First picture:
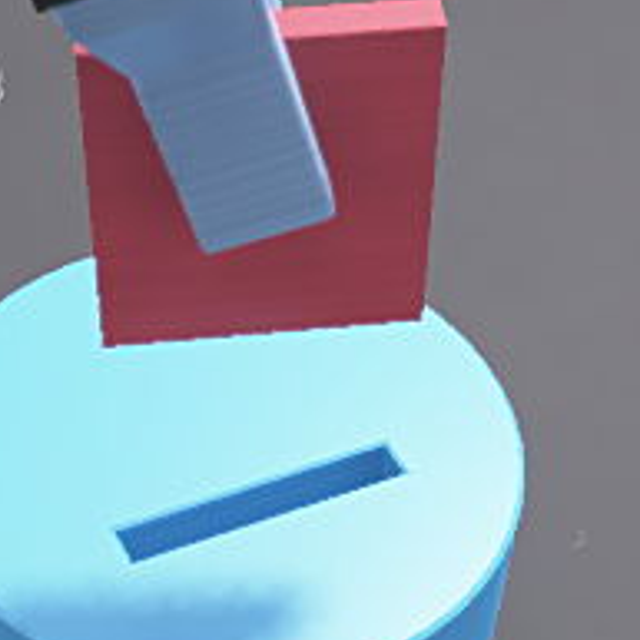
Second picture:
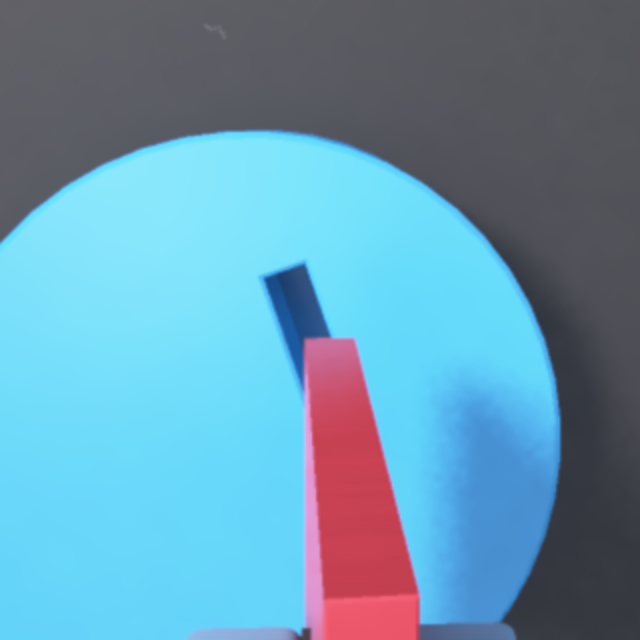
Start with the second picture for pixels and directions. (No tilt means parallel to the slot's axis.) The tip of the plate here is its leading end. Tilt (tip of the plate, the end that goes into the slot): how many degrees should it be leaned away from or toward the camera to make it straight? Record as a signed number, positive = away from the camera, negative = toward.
4°
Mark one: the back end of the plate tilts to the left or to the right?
right
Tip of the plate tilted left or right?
Left
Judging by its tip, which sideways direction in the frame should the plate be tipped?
Right
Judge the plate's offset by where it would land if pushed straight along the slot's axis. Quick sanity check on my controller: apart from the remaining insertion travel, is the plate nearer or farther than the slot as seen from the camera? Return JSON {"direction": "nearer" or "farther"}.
{"direction": "farther"}
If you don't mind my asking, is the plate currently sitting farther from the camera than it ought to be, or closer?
farther
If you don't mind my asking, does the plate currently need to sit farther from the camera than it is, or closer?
closer
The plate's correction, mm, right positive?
1 mm
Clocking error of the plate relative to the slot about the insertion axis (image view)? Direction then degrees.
CW 19 deg
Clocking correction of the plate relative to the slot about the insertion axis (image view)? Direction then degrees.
CCW 19 deg
